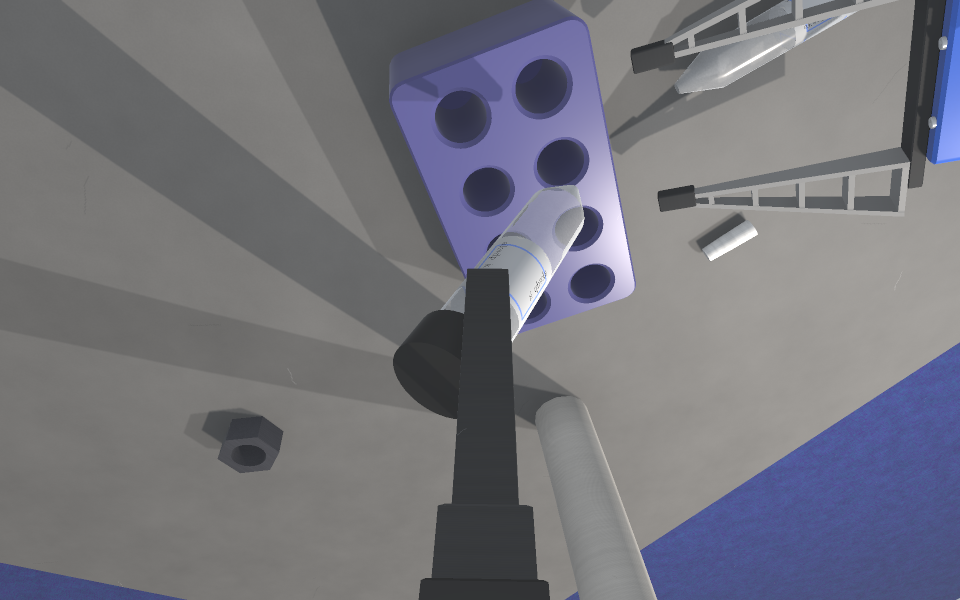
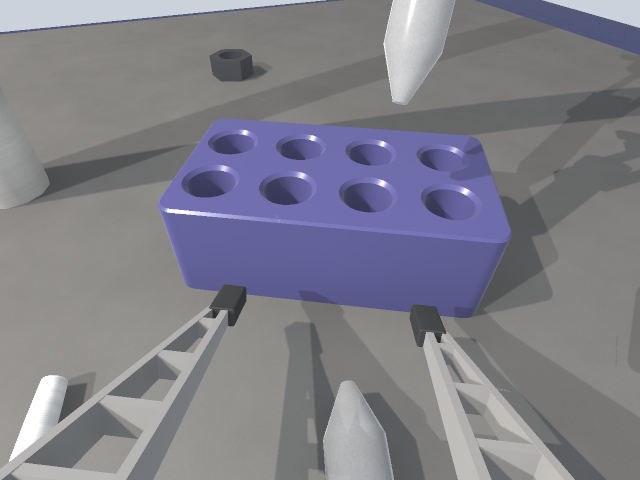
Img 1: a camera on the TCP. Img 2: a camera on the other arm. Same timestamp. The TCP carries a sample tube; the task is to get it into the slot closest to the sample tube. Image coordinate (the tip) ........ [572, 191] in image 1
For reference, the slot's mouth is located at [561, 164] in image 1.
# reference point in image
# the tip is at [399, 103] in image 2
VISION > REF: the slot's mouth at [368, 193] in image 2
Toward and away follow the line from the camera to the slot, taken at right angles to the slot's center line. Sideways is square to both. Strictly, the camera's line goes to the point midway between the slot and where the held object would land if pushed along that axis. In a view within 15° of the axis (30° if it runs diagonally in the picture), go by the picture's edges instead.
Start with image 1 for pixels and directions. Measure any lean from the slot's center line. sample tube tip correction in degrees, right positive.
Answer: -29
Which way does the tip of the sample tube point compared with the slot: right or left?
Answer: Right
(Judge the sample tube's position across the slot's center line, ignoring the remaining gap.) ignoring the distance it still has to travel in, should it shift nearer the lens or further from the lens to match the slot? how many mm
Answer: further from the lens, 9.3 mm
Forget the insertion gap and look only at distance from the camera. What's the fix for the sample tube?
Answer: Move it away from the camera.
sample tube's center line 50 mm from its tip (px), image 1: [527, 254]
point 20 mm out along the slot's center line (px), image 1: [572, 182]
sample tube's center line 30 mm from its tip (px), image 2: [418, 22]
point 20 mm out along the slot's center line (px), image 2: [372, 156]
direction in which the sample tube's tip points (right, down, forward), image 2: [-0.20, 0.96, 0.20]
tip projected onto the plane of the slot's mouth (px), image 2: [386, 189]
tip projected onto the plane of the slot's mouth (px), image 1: [548, 152]
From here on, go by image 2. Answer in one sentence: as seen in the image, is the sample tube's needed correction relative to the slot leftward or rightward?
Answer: Its needed correction is leftward.
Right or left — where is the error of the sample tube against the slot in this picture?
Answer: Right
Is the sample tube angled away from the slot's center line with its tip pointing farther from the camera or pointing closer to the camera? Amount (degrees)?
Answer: closer, 33°
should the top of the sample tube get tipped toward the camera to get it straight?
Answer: yes
